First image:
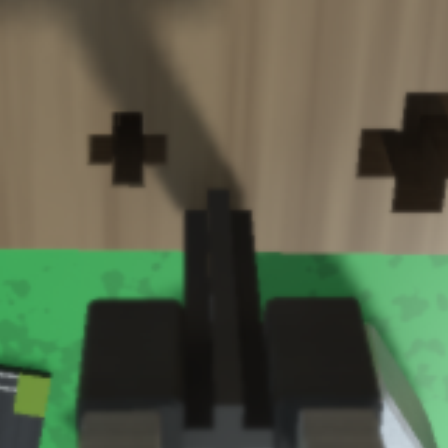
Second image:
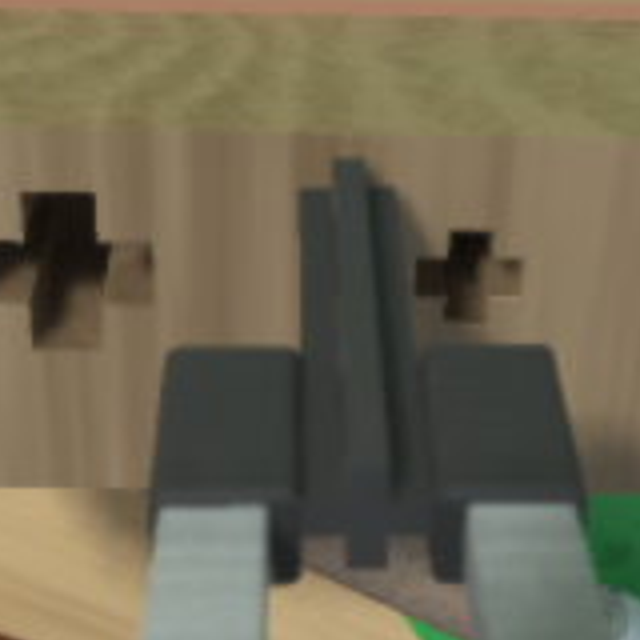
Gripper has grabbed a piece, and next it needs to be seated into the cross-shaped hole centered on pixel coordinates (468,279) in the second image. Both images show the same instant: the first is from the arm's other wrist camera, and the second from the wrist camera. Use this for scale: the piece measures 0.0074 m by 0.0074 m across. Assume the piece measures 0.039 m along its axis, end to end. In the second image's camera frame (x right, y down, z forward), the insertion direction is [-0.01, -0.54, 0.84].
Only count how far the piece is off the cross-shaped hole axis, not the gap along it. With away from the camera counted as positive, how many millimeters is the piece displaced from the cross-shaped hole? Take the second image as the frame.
-8.9 mm
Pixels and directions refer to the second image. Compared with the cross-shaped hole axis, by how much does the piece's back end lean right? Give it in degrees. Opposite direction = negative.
0
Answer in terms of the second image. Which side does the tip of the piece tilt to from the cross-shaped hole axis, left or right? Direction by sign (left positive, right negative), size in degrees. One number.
0
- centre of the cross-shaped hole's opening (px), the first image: [127, 149]
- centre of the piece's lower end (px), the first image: [217, 219]
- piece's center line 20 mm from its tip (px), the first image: [222, 317]
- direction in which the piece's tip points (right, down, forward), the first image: [-0.01, -0.53, 0.85]
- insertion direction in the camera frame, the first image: [-0.01, -0.54, 0.84]
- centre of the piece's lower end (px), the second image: [347, 200]
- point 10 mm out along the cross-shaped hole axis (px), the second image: [479, 346]
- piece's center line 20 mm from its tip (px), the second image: [356, 342]
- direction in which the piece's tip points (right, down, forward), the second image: [-0.02, -0.55, 0.84]
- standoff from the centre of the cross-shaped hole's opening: 1.5 mm
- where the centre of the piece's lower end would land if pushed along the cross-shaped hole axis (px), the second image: [346, 192]
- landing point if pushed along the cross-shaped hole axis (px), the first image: [217, 213]
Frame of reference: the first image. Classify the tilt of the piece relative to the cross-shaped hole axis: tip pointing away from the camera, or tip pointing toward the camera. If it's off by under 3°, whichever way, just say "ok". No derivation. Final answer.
ok
